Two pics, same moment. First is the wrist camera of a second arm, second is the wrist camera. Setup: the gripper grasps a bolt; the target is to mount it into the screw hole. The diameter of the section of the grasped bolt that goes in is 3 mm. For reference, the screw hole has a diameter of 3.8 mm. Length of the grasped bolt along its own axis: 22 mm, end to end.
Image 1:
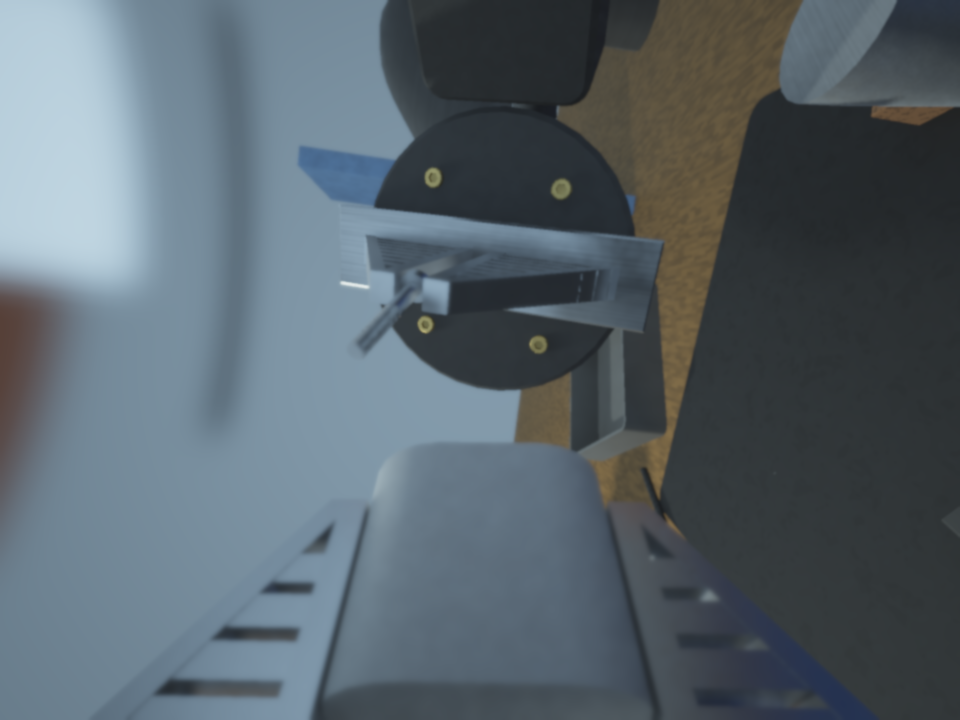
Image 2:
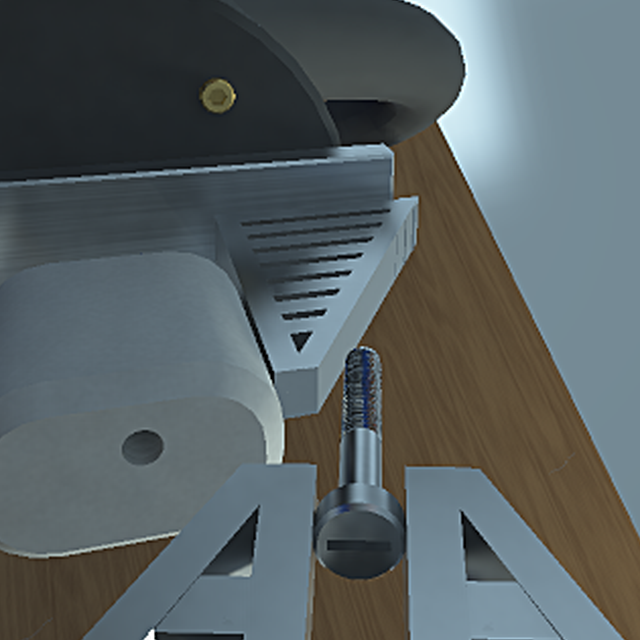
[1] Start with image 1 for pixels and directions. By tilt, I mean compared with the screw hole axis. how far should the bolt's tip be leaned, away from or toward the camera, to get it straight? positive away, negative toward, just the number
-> -5°
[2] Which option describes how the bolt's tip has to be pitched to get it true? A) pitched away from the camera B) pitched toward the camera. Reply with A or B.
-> B
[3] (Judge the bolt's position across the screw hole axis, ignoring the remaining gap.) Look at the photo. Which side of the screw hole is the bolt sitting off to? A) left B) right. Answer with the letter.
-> A
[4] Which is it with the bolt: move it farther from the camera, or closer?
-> Move it farther from the camera, 7.8 mm.
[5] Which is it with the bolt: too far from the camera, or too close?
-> Too close to the camera, 7.8 mm.
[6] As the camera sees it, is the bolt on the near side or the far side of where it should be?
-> the near side
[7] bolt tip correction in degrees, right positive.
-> 17
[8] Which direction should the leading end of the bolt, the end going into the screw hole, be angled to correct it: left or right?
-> right
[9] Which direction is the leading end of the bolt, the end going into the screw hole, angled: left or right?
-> left
